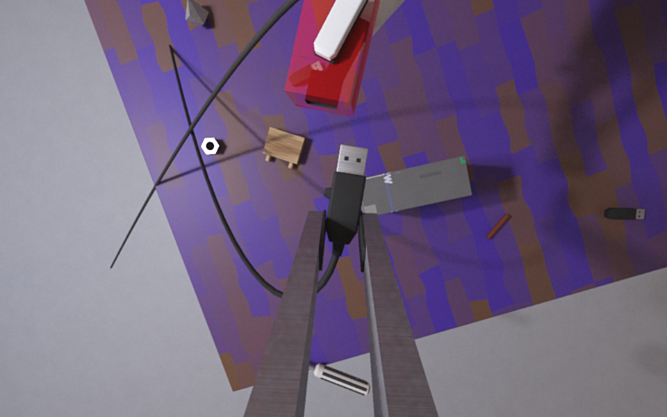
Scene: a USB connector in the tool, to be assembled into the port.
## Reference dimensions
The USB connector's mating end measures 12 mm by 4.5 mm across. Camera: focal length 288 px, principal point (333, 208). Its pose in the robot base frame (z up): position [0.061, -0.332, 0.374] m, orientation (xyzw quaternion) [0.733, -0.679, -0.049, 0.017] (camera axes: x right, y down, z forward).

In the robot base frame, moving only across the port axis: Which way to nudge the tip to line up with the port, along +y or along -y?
+y
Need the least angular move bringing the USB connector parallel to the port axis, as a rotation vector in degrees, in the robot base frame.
[0, 0, -4]
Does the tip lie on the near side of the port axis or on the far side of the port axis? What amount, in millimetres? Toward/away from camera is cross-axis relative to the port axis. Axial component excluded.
Far side, 10.6 mm
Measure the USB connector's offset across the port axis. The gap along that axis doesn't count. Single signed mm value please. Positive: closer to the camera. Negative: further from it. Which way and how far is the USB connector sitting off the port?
-10.6
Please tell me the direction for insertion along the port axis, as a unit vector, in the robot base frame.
[0.99, -0.15, -0.04]
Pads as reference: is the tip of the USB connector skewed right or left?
Right
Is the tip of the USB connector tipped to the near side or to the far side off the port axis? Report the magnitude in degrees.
0 degrees
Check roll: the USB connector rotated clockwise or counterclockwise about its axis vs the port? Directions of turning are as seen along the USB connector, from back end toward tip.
Clockwise
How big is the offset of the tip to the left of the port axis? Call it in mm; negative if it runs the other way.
-17.5
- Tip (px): (354, 147)
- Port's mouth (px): (320, 104)
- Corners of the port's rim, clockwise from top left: (304, 99), (335, 105), (337, 109), (307, 103)
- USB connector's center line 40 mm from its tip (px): (339, 236)
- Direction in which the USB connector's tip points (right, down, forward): [0.16, -0.99, -0.05]
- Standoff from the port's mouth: 11.4 mm
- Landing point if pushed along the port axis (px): (360, 121)
